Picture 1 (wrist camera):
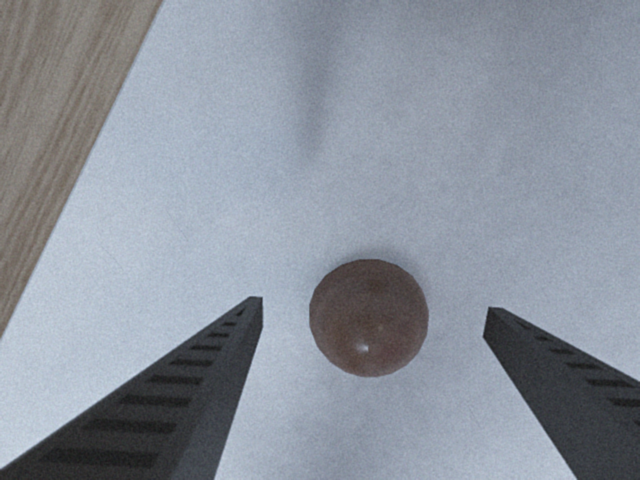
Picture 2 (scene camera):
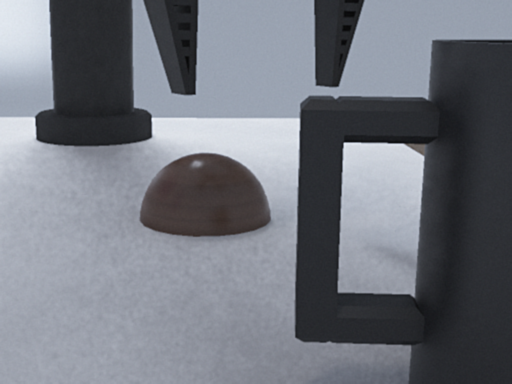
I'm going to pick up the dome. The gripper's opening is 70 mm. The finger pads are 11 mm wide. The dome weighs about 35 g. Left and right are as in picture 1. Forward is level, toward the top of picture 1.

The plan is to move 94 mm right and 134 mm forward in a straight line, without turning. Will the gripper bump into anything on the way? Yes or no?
Yes
